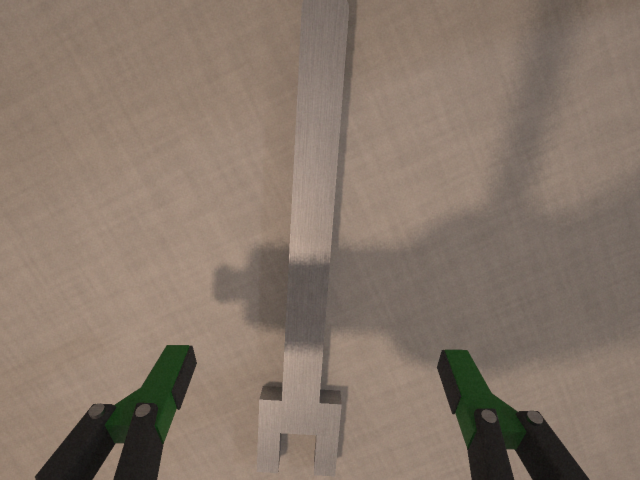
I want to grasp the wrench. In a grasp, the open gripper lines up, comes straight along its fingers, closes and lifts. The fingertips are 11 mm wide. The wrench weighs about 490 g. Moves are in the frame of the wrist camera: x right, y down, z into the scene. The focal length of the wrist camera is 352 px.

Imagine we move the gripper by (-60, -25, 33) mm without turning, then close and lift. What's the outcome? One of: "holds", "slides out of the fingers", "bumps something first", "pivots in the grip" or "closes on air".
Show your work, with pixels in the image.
Open fingertips: (99, 284) and (298, 287)
Their height above the table: 8 mm
Way in: a finger hits the wrench at (301, 303).
Answer: bumps something first

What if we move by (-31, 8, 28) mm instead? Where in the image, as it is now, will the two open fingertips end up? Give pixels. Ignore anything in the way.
(152, 351) and (356, 355)
